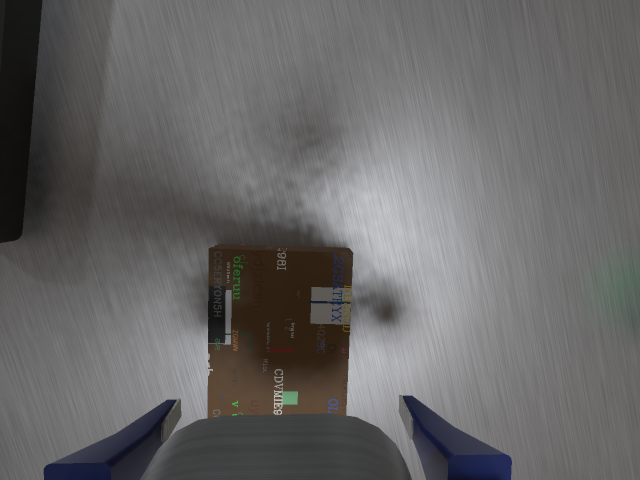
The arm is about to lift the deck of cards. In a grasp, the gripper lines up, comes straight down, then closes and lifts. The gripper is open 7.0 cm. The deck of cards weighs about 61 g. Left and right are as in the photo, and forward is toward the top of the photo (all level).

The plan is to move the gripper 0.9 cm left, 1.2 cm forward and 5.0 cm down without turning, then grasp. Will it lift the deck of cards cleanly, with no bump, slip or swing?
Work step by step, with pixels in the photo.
Open fingertips: (194, 322) and (353, 320)
Their height above the table: 0.3 cm
Way in: clear.
The fingers overlap it by 1.4 cm from their tips.
Width at the pads: 5.7 cm
Once gripped, the pads press on it head-on.
Weight: about 61 g
Center of mass: (280, 341), 0.7 cm horizontally from the middle of where it's gripped
The pads can hold that.
Answer: Yes
